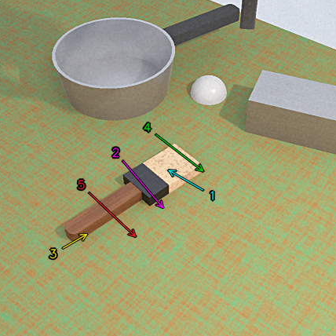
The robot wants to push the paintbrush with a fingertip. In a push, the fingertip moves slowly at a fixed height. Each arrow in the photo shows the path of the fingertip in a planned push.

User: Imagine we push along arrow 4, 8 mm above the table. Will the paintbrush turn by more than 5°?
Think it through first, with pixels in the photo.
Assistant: The push goes from (155, 134) to (202, 170).
In the photo, it goes mostly right.
The center of mass is at (140, 187).
The push's line passes above the center of mass.
Pushing right, above the center of mass, turns it clockwise.
Answer: Yes
